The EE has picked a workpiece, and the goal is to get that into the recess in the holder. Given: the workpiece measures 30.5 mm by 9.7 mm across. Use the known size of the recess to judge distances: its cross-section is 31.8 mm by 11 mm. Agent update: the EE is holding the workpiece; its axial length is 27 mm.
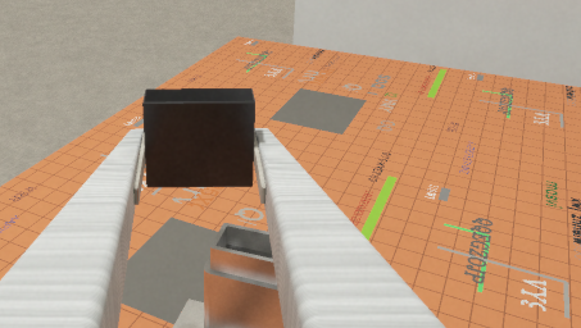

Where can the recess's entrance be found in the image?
[271, 246]
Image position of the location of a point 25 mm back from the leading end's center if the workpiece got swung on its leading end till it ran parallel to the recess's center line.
[198, 101]
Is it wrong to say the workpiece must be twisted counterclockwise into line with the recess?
Yes
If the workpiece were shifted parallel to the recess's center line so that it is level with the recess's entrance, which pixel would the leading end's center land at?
[200, 238]
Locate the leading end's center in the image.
[199, 179]
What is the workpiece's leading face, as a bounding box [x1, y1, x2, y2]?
[148, 171, 251, 187]
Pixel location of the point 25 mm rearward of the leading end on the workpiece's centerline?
[199, 102]
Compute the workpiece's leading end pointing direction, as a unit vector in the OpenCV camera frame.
[0.01, 0.92, 0.40]
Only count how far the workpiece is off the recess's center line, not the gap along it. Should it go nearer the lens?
Yes
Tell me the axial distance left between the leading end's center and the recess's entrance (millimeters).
21.1 mm
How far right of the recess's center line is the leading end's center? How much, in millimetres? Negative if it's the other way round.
-21.8
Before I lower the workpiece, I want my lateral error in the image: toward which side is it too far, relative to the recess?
The left.
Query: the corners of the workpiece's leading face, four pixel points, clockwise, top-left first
[150, 171], [248, 171], [251, 186], [148, 187]
